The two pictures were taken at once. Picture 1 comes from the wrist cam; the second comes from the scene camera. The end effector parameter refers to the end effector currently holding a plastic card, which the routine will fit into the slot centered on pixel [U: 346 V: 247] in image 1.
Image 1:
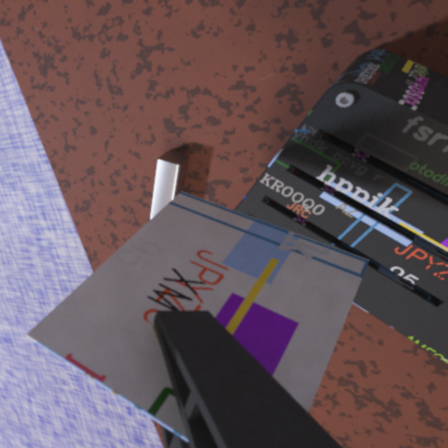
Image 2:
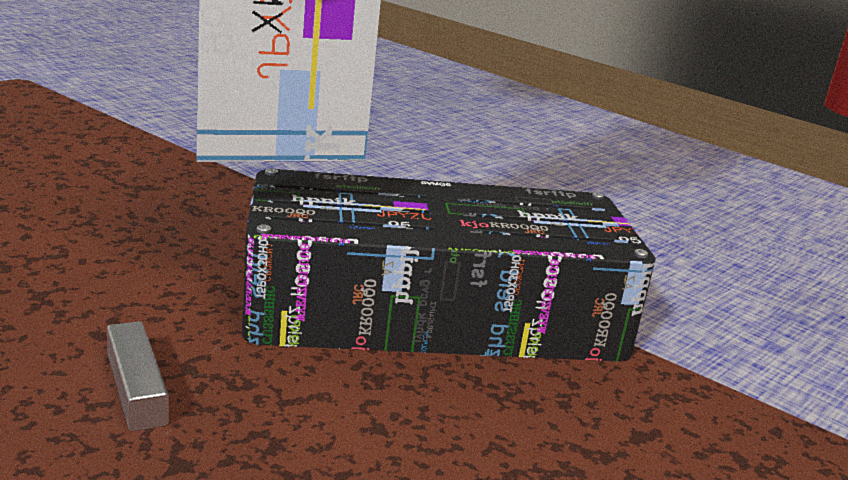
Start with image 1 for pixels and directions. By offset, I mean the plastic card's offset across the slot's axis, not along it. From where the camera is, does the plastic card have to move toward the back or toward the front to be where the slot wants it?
back
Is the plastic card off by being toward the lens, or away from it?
Toward the lens, 7.5 mm.
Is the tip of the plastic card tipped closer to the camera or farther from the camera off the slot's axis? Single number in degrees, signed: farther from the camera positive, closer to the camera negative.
1
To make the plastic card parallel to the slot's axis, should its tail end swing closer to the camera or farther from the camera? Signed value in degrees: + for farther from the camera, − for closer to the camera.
1
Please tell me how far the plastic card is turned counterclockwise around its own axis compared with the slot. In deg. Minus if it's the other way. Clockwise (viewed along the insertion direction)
15
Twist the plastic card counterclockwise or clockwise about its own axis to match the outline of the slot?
clockwise
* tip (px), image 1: [265, 223]
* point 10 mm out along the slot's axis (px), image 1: [338, 263]
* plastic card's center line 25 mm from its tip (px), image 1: [237, 261]
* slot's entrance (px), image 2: [351, 222]
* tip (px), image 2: [283, 161]
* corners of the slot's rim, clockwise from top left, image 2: [265, 215], [435, 226], [436, 229], [265, 218]
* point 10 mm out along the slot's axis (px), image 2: [354, 194]
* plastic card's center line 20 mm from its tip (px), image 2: [287, 99]
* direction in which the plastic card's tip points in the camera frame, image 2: [-0.12, 0.91, 0.39]
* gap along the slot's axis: 0.0181 m
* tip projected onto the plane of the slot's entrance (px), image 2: [280, 213]
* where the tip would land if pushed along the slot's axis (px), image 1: [283, 198]
